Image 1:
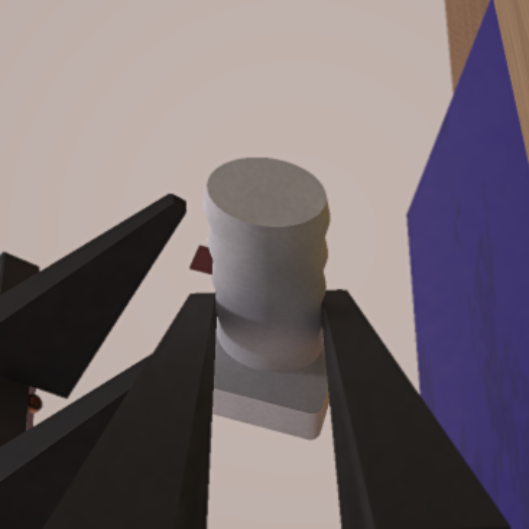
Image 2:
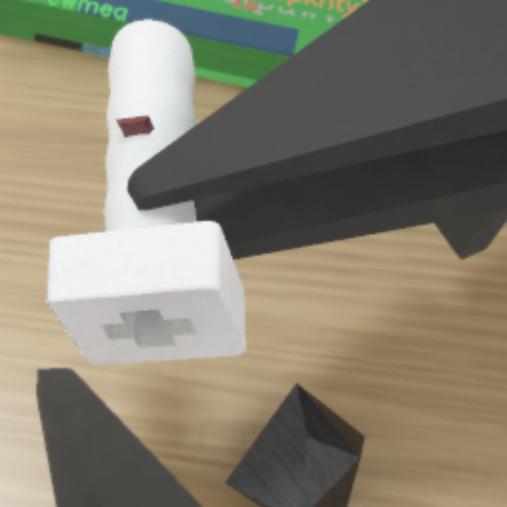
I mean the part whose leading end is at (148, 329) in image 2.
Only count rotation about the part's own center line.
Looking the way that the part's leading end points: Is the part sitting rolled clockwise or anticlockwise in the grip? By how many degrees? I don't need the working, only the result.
Clockwise, 18°
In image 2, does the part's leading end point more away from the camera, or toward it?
Toward
